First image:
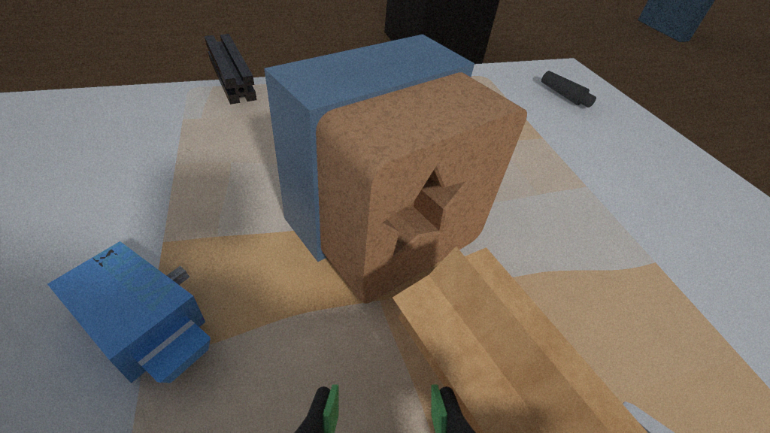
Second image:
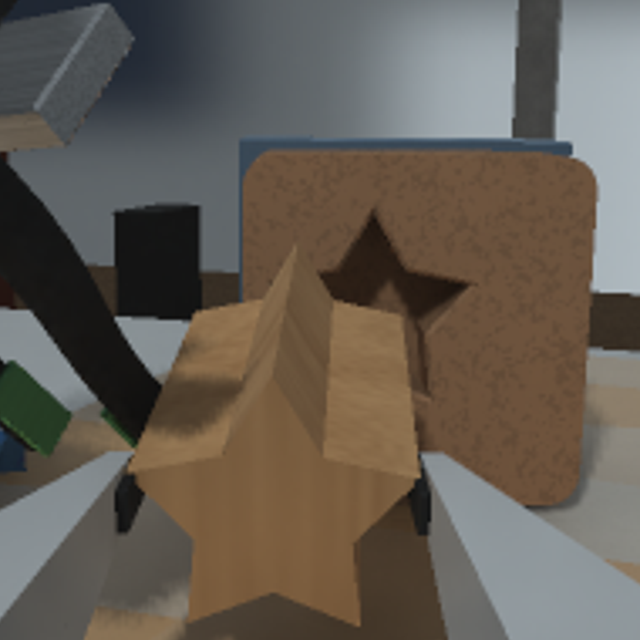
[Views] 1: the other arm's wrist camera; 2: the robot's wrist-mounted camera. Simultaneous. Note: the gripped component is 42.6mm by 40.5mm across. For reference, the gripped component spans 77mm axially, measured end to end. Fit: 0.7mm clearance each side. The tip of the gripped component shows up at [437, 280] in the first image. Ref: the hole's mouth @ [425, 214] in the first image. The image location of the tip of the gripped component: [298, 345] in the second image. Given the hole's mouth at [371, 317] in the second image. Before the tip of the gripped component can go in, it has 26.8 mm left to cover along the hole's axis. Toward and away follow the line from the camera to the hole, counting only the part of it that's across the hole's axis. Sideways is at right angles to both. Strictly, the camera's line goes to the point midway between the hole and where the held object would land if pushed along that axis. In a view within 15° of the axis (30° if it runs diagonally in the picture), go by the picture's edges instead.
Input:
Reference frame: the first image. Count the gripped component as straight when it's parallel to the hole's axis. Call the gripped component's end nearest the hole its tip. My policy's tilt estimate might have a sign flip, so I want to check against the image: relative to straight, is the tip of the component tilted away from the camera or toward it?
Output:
The tip is tilted toward the camera.
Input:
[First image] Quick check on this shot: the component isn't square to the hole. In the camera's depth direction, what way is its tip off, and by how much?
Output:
Toward the camera, 5°
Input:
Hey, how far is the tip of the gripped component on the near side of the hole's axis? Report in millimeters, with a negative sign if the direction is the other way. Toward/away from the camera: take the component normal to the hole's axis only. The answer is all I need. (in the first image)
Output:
9
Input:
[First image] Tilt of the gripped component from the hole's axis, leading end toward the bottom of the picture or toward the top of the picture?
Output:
Up
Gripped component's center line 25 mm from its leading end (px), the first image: [482, 339]
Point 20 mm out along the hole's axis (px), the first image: [458, 245]
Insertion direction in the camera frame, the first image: [-0.60, -0.61, 0.52]
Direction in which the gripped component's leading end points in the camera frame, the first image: [-0.54, -0.72, 0.45]
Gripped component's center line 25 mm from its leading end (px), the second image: [291, 388]
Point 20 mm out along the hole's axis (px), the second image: [378, 333]
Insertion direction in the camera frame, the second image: [-0.02, -0.23, 0.97]
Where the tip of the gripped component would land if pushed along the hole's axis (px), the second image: [297, 322]
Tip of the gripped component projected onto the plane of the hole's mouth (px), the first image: [392, 233]
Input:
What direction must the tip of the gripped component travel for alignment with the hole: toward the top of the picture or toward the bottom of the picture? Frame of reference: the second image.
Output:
Up
